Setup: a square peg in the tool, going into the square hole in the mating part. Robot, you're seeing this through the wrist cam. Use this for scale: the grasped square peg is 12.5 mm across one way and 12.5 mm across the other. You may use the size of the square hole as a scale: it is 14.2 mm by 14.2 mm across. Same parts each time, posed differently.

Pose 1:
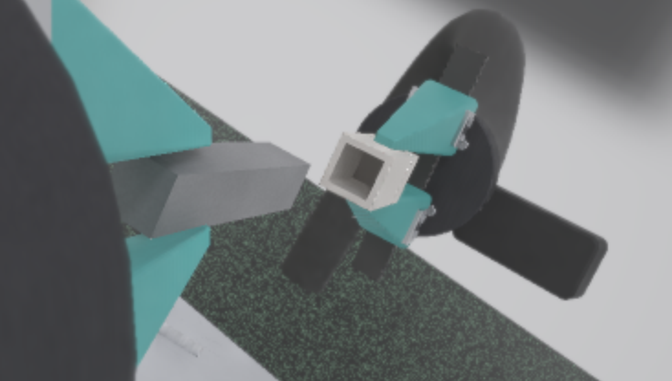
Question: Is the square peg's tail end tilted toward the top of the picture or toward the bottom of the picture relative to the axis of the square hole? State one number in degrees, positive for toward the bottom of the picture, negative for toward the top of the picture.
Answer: 0

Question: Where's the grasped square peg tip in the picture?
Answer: [280, 175]

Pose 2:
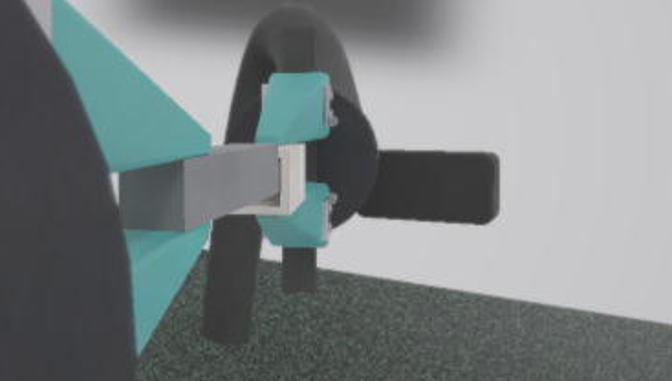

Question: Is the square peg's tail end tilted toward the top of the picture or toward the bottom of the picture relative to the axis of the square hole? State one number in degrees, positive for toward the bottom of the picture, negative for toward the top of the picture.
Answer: 0

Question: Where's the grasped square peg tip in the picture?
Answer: [255, 168]

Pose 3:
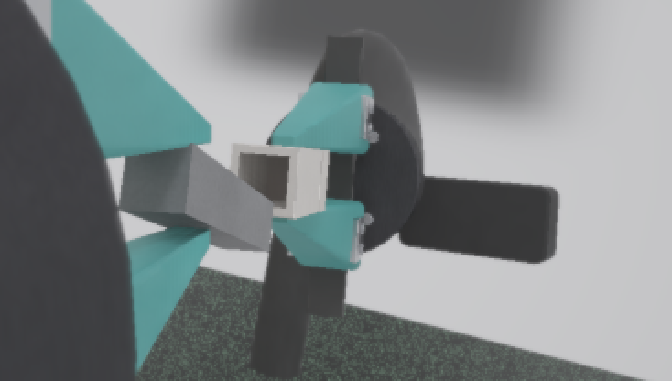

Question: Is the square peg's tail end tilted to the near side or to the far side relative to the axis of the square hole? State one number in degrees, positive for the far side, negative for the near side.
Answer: -4

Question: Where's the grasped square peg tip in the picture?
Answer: [247, 226]

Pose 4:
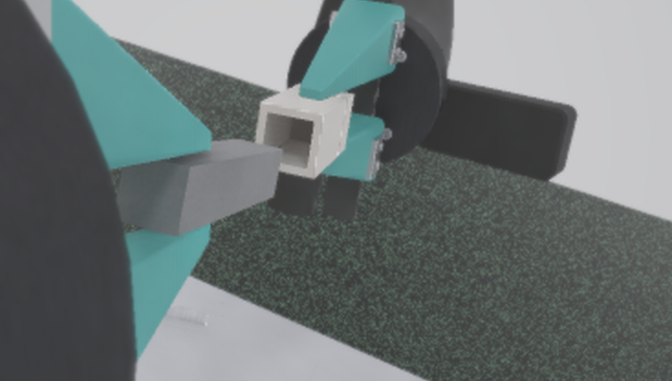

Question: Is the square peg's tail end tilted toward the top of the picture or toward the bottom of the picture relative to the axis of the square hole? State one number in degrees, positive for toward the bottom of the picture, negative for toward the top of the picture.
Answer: -9

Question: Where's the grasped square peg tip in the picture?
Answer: [255, 167]

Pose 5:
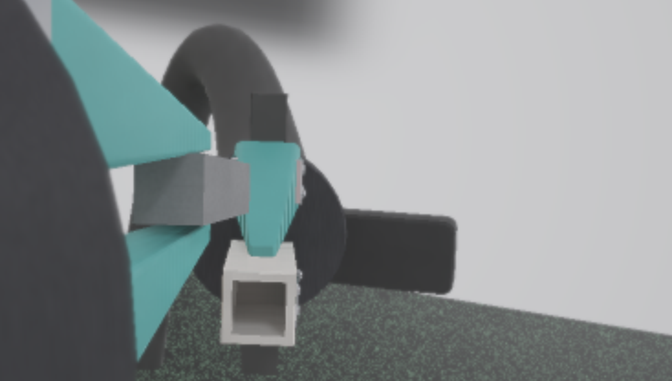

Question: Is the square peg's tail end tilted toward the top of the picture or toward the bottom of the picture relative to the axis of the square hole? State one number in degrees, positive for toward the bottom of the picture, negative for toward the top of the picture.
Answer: -6

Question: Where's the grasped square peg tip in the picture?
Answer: [225, 187]

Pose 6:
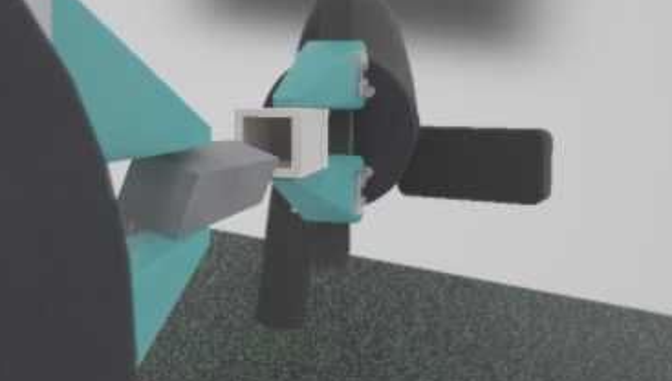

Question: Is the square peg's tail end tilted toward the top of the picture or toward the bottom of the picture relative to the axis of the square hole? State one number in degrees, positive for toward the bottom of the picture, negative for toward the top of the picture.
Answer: -1

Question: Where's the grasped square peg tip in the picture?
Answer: [248, 171]

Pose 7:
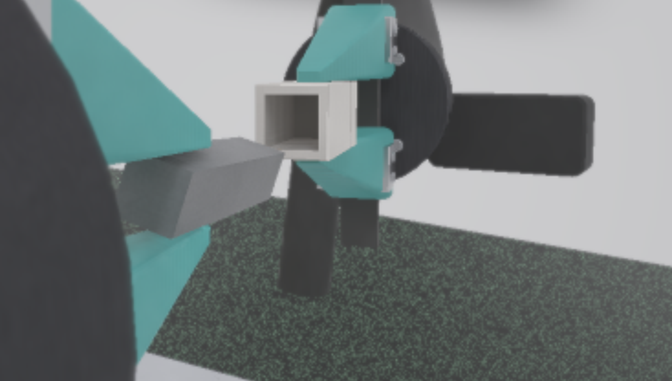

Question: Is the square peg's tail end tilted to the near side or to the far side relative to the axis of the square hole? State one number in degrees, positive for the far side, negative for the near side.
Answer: -1

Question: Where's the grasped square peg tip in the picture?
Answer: [255, 167]

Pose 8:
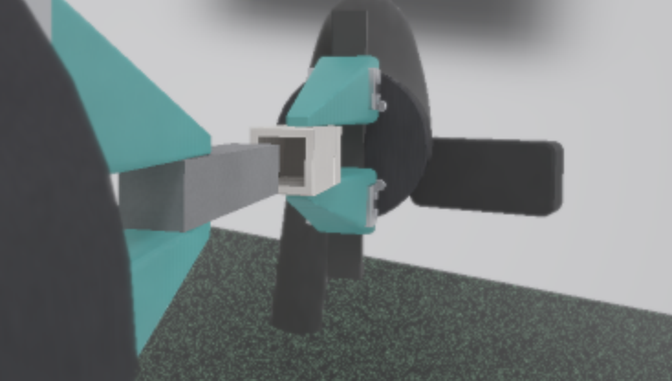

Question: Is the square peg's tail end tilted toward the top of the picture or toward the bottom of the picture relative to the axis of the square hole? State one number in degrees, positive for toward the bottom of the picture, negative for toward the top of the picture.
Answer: 0

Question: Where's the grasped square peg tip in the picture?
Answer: [255, 168]
